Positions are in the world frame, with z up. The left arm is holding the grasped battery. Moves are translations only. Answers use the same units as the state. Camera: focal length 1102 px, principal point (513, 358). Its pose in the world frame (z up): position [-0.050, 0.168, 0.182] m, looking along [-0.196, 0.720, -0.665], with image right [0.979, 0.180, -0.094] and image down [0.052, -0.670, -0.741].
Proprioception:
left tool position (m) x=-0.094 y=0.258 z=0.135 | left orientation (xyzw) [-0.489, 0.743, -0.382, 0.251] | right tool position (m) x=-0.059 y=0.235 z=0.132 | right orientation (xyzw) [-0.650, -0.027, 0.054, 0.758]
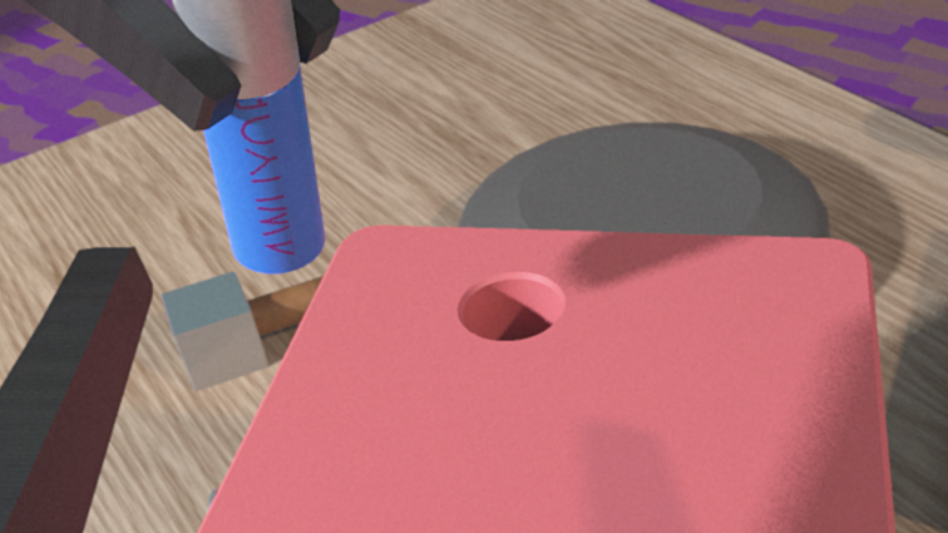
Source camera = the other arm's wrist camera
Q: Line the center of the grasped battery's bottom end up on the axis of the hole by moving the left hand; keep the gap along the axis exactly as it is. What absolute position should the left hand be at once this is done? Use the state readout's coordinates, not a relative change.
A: x=-0.072 y=0.275 z=0.135

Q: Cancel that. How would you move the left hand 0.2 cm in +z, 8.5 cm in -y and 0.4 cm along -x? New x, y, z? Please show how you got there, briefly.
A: Now at x=-0.094 y=0.258 z=0.135
Move by x=-0.004 y=-0.085 z=0.002
x: -0.094 - 0.004 = -0.098
y: 0.258 - 0.085 = 0.173
z: 0.135 + 0.002 = 0.137
So: x=-0.098 y=0.173 z=0.137
